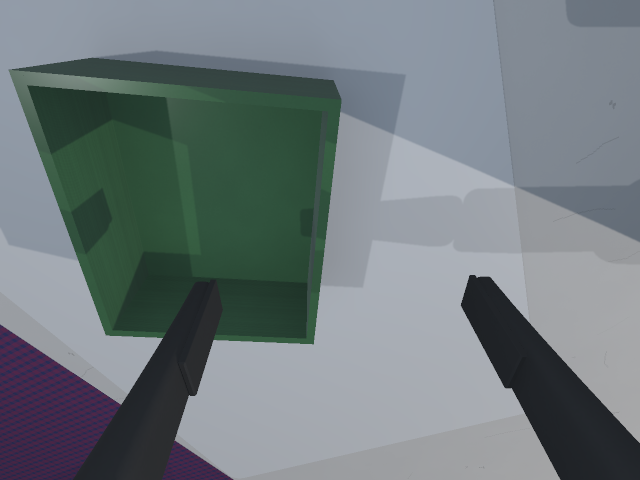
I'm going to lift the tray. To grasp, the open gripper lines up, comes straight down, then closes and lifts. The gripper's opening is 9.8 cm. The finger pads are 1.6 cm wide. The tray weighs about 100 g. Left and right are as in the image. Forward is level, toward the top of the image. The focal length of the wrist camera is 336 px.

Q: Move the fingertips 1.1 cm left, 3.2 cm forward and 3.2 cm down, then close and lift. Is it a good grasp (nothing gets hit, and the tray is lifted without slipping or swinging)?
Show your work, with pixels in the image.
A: Open fingertips: (199, 187) and (428, 184)
Their height above the table: 2.9 cm
Way in: clear.
The fingers overlap it by 1.7 cm from their tips.
Width at the pads: 0.4 cm
Once gripped, the pads press on it head-on.
Weight: about 100 g
Center of mass: (216, 208), 5.4 cm horizontally from the middle of where it's gripped
The pads can hold that.
Answer: Yes.
